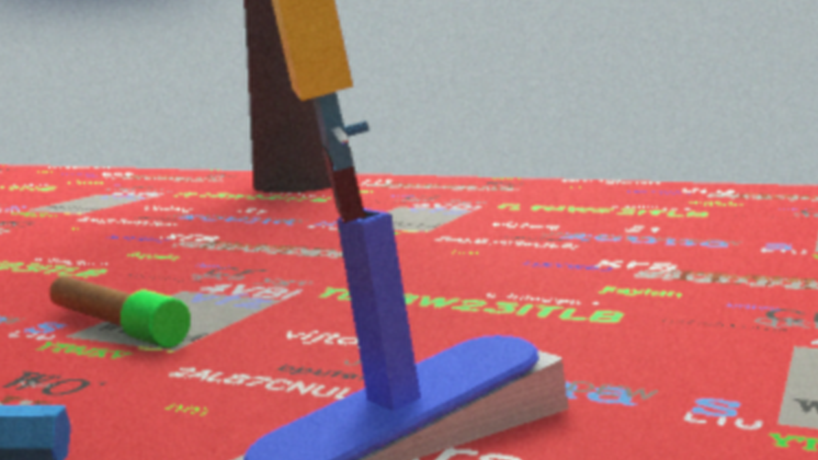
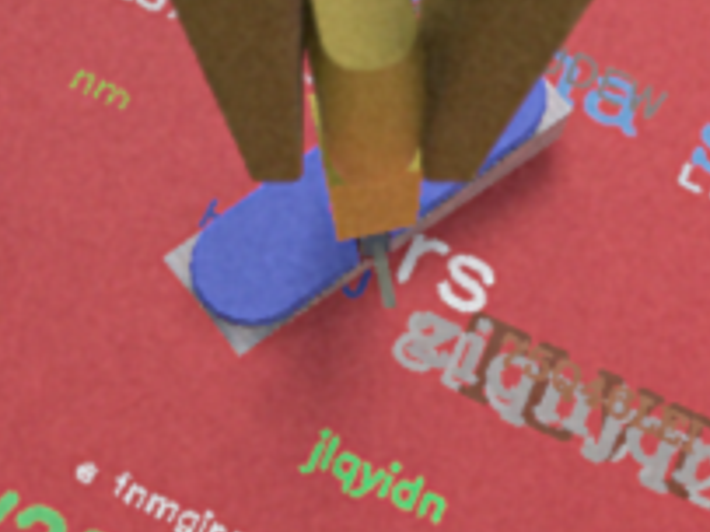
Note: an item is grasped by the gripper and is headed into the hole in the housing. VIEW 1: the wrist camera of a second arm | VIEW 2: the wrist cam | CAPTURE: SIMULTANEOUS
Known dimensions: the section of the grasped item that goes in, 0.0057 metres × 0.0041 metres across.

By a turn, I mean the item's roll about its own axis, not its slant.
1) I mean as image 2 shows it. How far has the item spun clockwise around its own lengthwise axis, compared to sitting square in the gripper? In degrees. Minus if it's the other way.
-12
